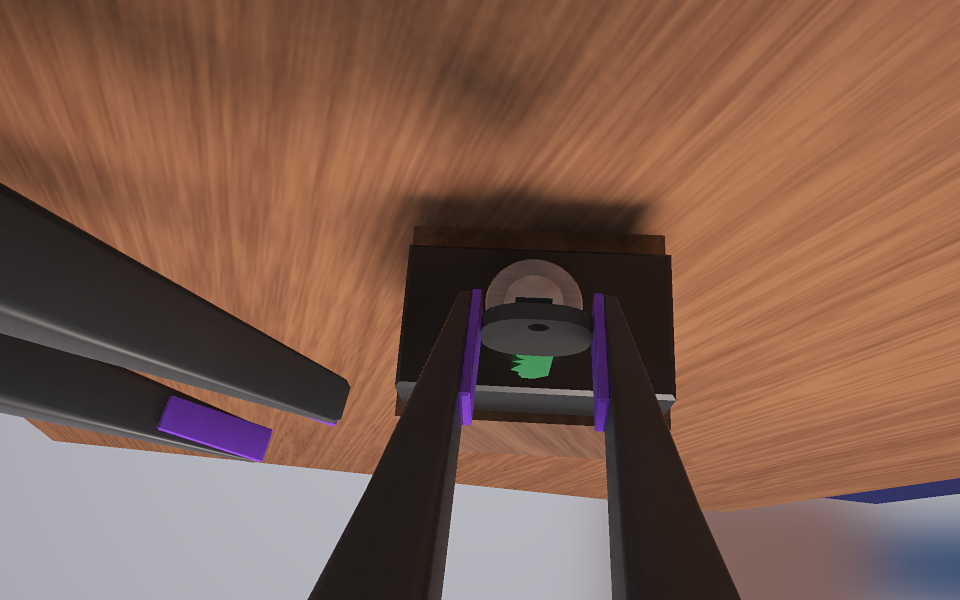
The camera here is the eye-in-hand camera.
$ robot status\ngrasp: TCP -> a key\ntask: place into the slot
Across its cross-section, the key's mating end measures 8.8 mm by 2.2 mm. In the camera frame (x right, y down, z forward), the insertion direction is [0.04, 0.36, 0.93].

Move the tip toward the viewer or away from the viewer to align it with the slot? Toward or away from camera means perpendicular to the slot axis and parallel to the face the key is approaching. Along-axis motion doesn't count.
Away
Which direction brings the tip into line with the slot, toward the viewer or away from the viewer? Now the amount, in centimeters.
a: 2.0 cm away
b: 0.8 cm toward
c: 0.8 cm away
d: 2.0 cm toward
a
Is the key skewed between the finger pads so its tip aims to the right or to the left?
Left
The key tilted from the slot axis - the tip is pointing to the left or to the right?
Left
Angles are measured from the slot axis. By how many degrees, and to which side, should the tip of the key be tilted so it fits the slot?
1.7° to the right
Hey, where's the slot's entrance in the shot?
[533, 302]
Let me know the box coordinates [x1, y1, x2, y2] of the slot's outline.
[515, 296, 552, 308]
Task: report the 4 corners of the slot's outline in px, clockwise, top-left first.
[515, 296], [552, 298], [552, 308], [515, 306]
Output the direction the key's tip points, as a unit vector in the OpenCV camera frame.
[0.01, 0.36, 0.93]
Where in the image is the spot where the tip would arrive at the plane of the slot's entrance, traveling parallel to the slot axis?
[527, 378]
